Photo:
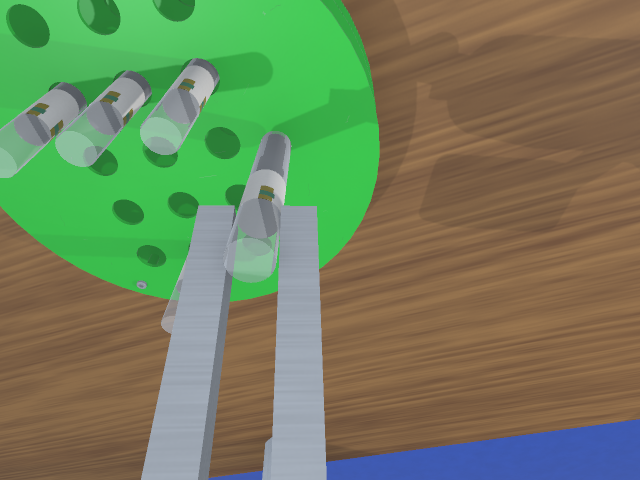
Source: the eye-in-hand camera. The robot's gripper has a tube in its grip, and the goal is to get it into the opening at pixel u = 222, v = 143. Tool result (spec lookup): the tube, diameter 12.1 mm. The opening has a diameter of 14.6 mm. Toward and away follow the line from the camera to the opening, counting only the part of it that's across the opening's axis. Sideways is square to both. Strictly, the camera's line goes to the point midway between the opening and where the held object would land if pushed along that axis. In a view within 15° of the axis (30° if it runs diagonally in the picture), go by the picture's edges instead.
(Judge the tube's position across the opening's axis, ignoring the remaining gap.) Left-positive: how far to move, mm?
20 mm
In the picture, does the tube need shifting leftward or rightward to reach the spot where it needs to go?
It needs shifting leftward.
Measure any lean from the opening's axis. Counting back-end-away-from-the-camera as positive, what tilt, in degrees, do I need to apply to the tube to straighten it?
11 degrees
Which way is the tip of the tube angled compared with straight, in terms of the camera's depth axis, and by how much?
Away from the camera, 11°
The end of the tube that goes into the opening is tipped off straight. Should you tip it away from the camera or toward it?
toward
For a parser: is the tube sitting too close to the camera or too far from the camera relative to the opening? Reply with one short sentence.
It is too close to the camera.
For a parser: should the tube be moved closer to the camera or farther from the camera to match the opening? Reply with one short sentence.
It should be moved farther from the camera.
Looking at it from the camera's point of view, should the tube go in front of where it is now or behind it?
behind
